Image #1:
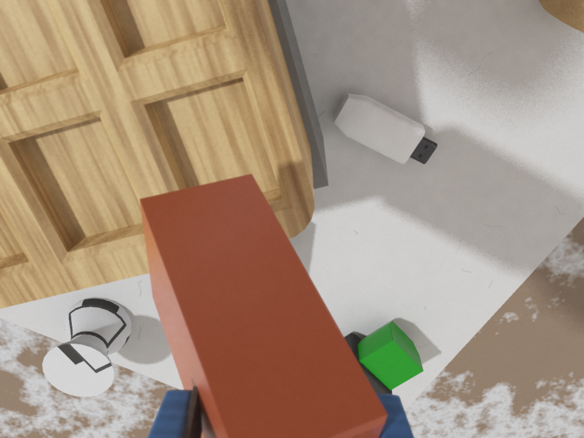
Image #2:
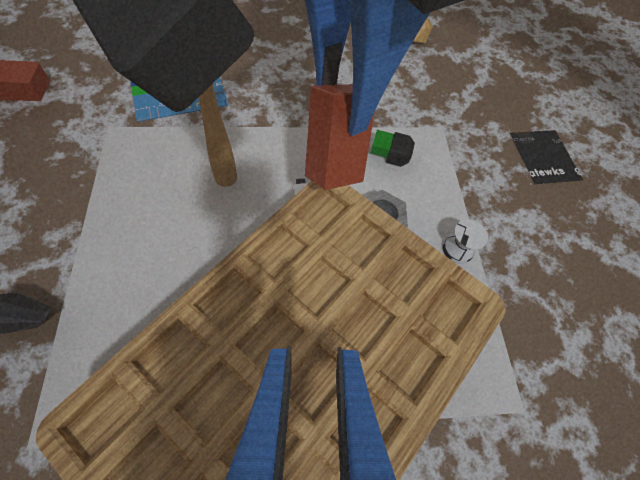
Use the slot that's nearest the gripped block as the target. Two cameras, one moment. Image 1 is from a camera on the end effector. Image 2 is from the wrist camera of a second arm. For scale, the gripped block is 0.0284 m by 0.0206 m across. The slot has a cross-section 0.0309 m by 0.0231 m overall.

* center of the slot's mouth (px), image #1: (214, 157)
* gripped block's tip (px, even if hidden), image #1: (198, 236)
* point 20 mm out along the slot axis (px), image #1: (203, 197)
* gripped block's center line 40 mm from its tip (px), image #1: (277, 417)
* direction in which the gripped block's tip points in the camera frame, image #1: [-0.40, -0.68, 0.61]
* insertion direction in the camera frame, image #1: [0.00, -0.49, 0.87]
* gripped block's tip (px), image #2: (333, 179)
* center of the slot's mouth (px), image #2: (322, 207)
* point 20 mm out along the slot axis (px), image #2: (325, 189)
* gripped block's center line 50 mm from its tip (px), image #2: (344, 91)
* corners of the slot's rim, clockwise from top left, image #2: (293, 211), (324, 183), (350, 203), (320, 232)
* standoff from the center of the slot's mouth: 26 mm
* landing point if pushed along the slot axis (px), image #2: (329, 204)
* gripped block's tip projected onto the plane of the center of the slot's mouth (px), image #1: (213, 178)

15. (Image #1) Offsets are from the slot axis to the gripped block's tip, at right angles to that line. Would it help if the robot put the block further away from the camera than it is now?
No

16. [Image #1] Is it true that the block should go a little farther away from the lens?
No

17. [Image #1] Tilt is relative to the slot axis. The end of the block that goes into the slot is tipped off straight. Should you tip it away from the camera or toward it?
away

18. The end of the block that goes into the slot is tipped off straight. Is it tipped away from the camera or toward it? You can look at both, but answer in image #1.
toward

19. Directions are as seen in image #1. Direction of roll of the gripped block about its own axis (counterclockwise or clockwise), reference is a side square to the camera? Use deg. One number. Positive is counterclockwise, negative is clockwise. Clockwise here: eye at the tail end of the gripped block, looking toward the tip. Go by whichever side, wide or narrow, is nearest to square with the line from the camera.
-14

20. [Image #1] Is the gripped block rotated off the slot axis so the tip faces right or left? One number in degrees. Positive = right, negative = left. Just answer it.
-28

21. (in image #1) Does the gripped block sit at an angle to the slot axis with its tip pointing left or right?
left

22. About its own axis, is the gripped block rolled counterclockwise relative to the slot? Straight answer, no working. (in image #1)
no

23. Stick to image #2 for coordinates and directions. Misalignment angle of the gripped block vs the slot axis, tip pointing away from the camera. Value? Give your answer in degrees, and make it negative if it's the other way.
-30

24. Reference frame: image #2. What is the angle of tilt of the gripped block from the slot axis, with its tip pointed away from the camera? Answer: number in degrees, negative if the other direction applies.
-30
